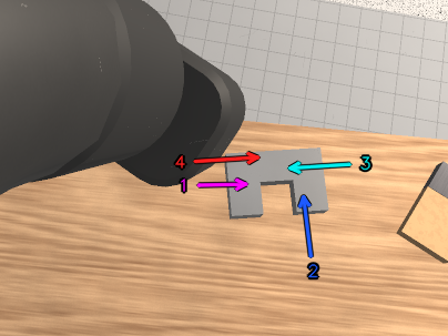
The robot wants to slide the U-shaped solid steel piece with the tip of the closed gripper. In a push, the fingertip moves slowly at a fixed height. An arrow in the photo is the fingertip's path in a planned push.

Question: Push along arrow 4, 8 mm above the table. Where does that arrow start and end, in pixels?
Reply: From [195, 161] to [257, 157]

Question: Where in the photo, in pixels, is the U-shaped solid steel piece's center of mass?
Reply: [274, 180]

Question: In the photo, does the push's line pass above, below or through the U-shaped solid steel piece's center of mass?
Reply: Above it

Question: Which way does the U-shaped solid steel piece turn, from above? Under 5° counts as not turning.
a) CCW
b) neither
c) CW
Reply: c
